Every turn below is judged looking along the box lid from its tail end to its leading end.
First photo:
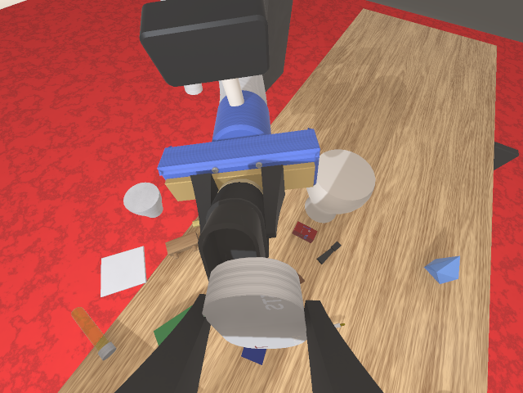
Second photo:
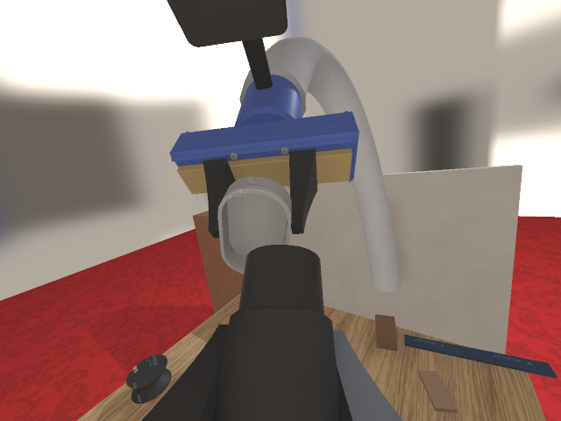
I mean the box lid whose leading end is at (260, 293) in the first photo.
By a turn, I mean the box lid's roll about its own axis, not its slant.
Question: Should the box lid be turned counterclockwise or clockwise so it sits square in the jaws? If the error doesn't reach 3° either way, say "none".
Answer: Clockwise
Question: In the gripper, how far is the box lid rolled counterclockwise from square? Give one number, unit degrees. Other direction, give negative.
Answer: 13
